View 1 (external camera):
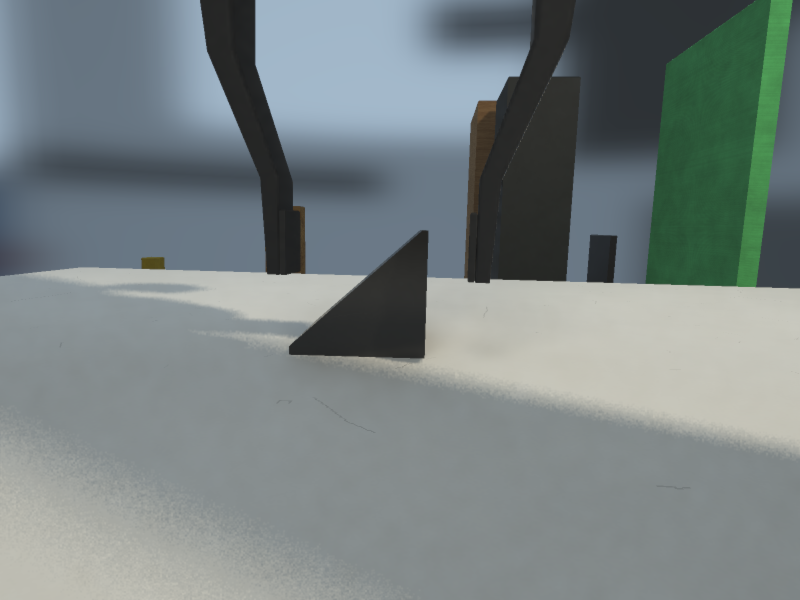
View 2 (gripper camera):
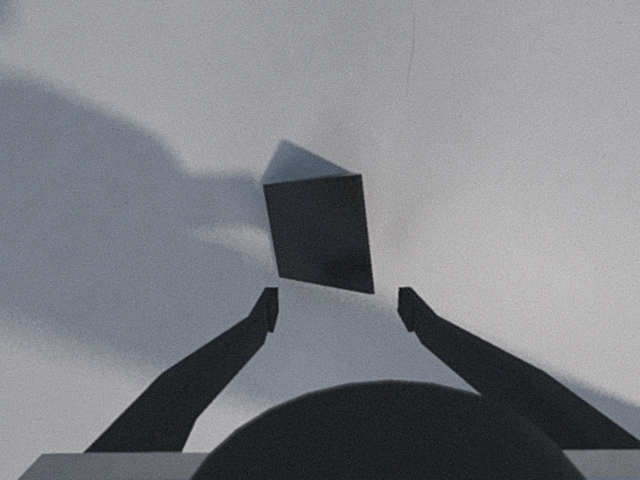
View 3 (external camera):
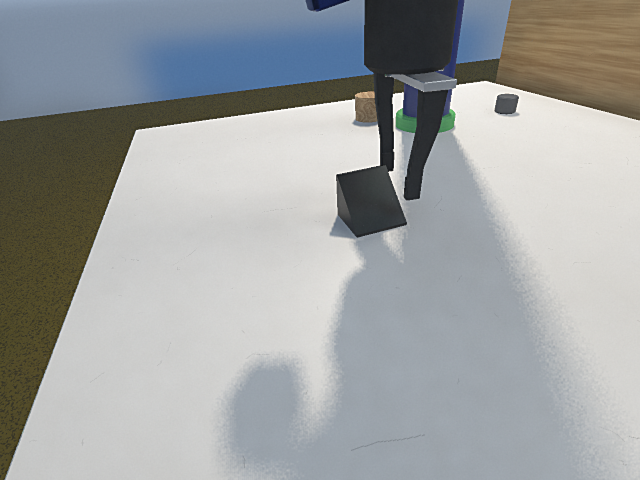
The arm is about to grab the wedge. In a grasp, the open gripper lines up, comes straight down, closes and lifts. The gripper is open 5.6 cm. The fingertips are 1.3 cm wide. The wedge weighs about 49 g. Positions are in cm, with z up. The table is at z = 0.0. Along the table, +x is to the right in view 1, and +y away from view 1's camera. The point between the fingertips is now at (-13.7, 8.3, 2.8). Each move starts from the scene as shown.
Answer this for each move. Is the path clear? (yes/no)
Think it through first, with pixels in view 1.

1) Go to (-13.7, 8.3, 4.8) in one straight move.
Path of the gripper's tip: (378, 276) to (379, 210)
Height above the table: 2.8 cm to 4.8 cm
Nothing is in the way.
Answer: yes

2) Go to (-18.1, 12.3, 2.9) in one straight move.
Path of the gripper's tip: (378, 276) to (272, 261)
Height above the table: 2.8 cm to 2.9 cm
After 1.6 cm, a finger hits the wedge at (427, 273).
Answer: no

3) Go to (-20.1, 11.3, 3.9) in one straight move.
Path of the gripper's tip: (378, 276) to (209, 234)
Height above the table: 2.8 cm to 3.9 cm
After 1.5 cm, a finger hits the wedge at (426, 267).
Answer: no

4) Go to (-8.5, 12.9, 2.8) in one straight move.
Path of the gripper's tip: (378, 276) to (509, 268)
Height above the table: 2.8 cm to 2.8 cm
After 3.4 cm, a finger hits the wedge at (377, 268).
Answer: no
